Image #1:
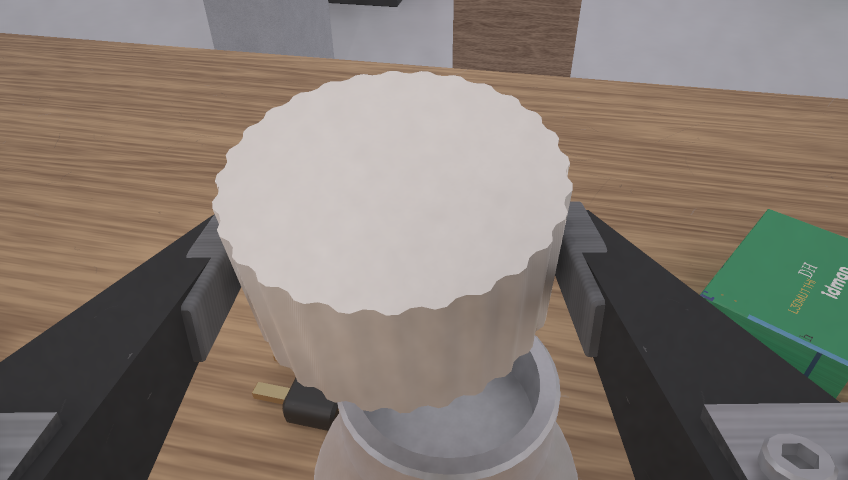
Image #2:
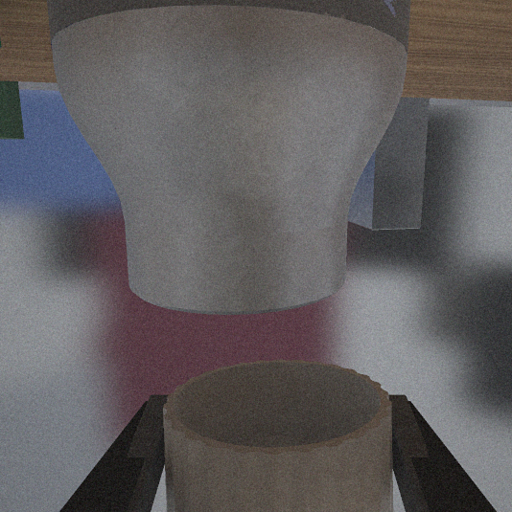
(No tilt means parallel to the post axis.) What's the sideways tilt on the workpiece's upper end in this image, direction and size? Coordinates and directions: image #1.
Left, 2°
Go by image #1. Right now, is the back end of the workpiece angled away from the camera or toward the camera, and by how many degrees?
Toward the camera, 9 degrees
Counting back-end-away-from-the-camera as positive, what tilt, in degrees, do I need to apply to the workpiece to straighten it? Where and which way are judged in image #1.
9 degrees
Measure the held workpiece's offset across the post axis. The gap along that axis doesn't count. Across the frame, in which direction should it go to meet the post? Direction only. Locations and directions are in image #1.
right
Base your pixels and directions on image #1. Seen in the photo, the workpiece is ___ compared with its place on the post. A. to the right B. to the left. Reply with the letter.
B
